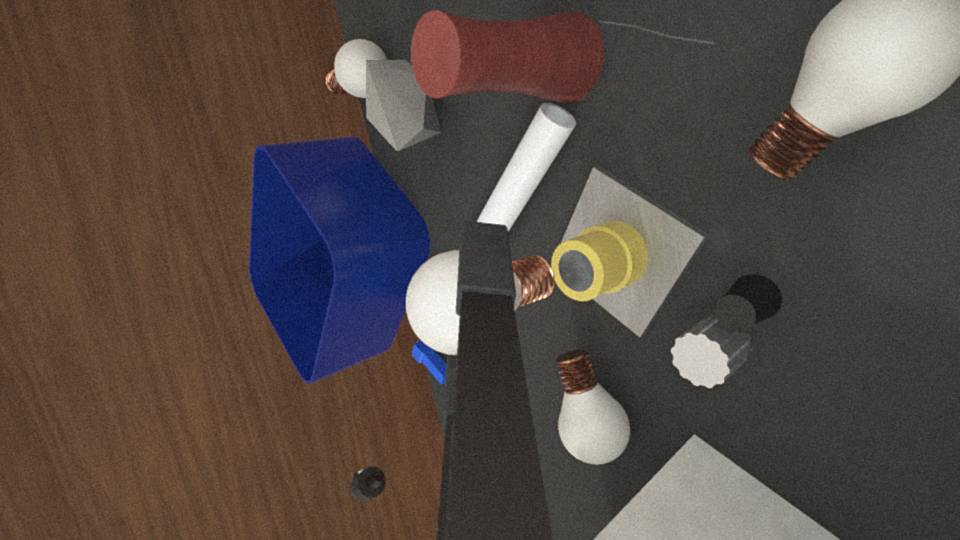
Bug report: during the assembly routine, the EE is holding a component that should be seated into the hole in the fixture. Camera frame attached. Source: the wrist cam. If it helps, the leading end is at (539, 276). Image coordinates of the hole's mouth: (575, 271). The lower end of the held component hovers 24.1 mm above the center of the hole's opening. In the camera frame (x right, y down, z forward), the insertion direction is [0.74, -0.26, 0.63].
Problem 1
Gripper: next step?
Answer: Swing the component's tail end 3° toward the bottom of the picture and 4° nearer to the camera, pivoting on its leading end. Move the component 3.6 mm toward the bottom of the picture and 3.5 mm further from the camera. Then slide it straight in.
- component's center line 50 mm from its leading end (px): (427, 312)
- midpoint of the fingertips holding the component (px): (475, 291)
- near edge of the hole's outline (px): (591, 264)
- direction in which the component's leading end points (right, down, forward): [0.80, -0.23, 0.56]
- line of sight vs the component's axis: 49°
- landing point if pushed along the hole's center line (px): (578, 260)
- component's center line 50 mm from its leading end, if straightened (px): (435, 318)
